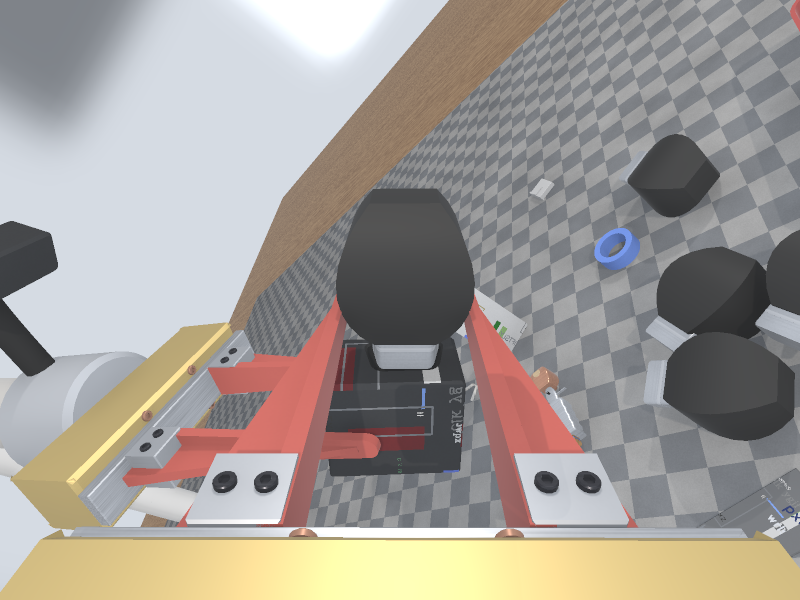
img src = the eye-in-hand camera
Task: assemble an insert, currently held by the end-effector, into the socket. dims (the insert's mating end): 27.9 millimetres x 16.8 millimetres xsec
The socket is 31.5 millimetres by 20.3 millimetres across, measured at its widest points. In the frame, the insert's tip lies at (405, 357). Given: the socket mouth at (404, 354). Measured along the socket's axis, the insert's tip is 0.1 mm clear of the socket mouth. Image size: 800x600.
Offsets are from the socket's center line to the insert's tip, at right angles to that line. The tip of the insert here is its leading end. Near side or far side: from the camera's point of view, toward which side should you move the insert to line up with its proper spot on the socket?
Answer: Far side

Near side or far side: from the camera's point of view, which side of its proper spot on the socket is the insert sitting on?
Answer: Near side

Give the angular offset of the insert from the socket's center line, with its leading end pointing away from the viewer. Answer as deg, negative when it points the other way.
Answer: 0

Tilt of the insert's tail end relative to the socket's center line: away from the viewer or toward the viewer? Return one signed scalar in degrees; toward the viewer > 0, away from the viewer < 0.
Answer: 0

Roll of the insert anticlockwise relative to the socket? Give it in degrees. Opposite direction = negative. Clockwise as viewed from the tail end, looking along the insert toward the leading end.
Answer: -3
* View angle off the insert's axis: 56°
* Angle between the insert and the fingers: 90°
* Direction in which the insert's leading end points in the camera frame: [0.01, 0.89, 0.45]
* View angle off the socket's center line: 57°
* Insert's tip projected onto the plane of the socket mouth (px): (405, 358)
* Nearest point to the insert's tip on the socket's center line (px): (404, 354)
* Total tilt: 0°
